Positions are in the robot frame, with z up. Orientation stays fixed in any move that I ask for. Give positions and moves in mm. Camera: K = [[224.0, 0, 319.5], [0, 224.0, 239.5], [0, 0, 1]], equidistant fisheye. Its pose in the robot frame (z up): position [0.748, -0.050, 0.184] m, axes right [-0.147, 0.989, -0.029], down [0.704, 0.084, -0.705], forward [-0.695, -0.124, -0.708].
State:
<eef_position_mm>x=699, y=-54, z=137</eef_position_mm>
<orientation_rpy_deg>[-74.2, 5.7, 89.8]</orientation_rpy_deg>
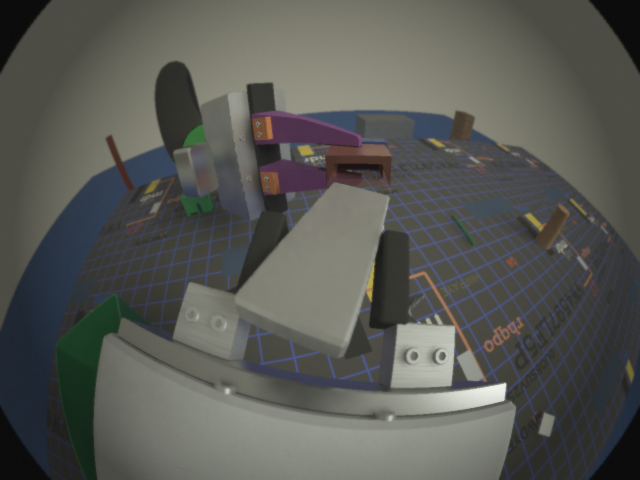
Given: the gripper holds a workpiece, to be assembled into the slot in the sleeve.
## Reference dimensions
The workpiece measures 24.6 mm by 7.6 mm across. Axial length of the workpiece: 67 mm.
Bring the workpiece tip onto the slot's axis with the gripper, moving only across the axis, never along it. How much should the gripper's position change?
x=-1, y=-1, z=3
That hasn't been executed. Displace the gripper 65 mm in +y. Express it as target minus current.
x=0, y=65, z=0
